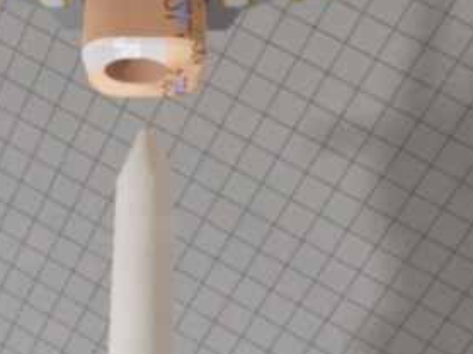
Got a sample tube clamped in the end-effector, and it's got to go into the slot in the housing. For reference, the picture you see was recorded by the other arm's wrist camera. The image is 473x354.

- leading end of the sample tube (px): (147, 131)
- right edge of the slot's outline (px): (168, 71)
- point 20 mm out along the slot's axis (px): (134, 166)
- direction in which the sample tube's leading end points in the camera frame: [0.02, -0.92, 0.38]
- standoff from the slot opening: 10.8 mm
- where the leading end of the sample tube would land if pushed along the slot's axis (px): (147, 85)
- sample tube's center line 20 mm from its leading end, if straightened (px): (146, 228)
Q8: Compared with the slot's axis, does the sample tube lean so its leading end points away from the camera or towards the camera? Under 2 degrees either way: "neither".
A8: neither
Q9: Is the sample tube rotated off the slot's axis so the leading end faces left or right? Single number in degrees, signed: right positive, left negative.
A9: 1.0
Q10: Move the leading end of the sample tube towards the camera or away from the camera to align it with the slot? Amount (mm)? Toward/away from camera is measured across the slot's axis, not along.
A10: 7.2 mm towards
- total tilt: 1.0 degrees
